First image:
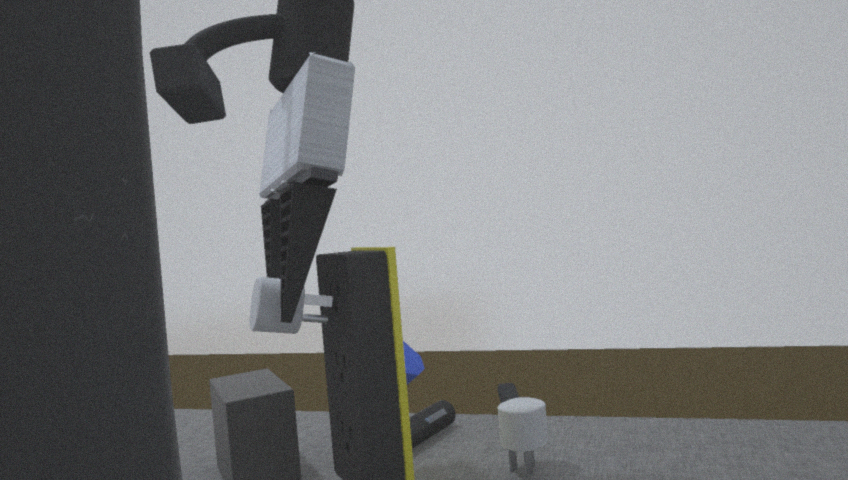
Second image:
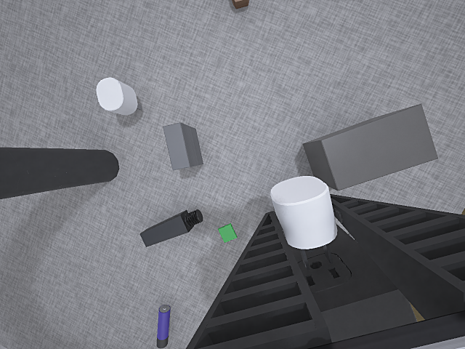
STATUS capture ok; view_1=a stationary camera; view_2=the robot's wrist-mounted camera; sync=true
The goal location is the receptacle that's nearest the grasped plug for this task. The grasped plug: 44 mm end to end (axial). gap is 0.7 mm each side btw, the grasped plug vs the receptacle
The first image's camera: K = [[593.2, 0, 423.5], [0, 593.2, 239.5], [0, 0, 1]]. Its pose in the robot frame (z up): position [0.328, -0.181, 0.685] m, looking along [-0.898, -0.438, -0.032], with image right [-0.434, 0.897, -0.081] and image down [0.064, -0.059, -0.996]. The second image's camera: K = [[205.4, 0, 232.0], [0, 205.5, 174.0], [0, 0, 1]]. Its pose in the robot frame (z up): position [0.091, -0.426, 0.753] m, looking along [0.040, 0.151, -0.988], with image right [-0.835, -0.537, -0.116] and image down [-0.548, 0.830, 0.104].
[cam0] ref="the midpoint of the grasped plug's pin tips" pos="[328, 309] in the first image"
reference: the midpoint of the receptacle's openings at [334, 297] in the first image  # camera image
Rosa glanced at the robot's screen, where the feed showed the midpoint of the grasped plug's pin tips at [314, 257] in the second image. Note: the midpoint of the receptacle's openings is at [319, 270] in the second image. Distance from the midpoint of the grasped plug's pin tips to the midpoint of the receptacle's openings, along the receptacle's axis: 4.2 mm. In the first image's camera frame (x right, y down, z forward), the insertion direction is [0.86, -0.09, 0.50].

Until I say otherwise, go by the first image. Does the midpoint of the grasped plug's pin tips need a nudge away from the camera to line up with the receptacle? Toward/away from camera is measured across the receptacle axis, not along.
no

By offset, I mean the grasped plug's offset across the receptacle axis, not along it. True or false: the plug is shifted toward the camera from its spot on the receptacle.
False

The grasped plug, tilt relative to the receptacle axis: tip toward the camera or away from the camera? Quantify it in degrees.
toward, 4°

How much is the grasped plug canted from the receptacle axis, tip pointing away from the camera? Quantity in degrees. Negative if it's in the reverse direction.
-4

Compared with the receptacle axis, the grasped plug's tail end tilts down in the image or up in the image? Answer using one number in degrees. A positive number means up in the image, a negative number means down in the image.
13

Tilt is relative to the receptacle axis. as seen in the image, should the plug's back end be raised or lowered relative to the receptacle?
it should be lowered.
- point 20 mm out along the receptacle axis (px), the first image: [303, 302]
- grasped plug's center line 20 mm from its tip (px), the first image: [296, 307]
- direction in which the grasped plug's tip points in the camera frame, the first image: [0.90, 0.13, 0.41]
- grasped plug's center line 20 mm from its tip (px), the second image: [306, 227]
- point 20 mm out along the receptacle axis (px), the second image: [305, 237]
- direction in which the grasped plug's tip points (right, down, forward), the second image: [0.32, 0.91, 0.27]
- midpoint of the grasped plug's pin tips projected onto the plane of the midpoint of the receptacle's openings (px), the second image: [317, 263]
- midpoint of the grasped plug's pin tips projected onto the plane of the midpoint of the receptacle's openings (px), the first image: [335, 308]
